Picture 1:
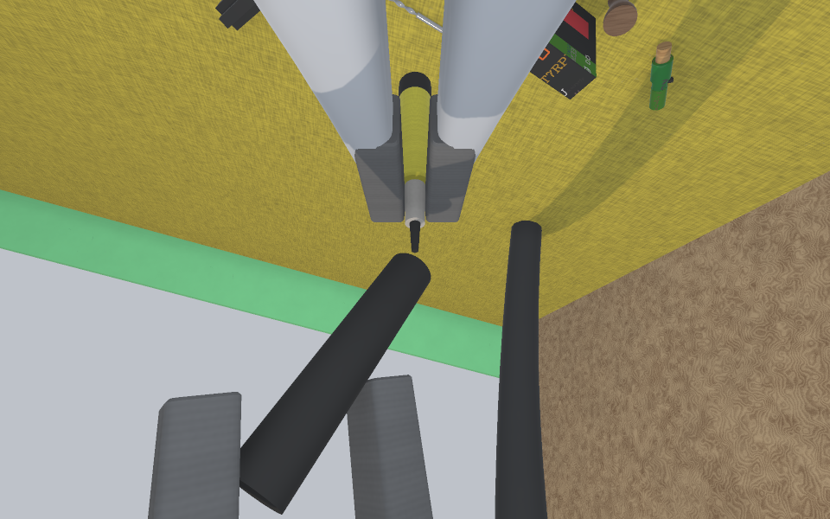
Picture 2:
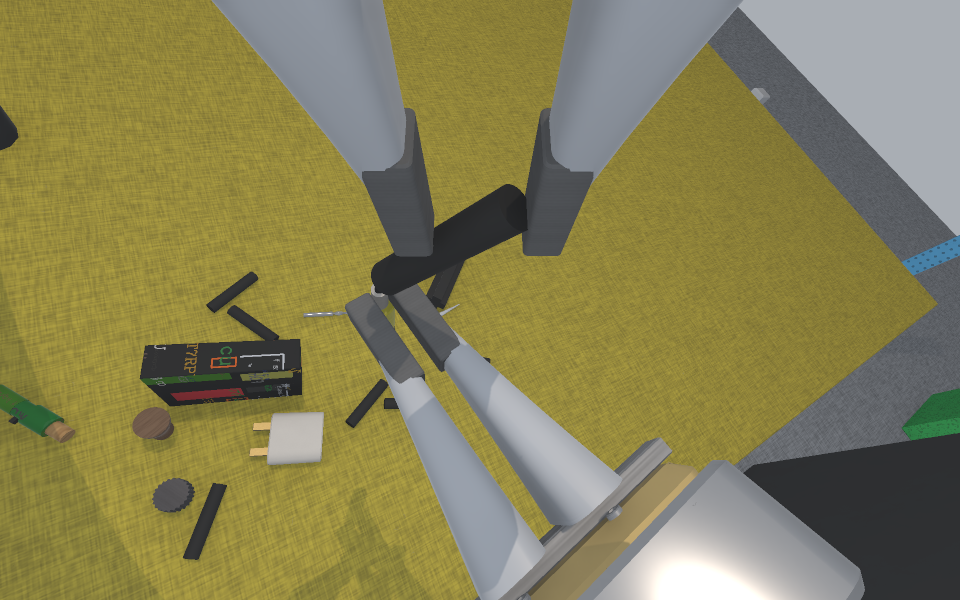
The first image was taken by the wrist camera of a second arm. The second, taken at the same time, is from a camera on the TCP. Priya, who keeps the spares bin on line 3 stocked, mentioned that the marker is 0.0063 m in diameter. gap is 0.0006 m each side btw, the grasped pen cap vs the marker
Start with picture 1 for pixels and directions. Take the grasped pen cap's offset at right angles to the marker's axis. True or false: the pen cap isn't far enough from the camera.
True
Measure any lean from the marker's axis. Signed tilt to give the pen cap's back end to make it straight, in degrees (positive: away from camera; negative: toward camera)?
+19°
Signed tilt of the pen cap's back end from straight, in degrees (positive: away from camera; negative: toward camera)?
-19°
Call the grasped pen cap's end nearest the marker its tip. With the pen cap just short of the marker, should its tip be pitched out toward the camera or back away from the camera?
Out toward the camera
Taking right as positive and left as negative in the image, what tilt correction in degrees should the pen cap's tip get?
-26°
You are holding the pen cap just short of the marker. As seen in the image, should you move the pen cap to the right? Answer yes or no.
Yes
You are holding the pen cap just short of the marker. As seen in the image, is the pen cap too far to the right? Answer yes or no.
No
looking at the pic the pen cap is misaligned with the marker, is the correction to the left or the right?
to the right
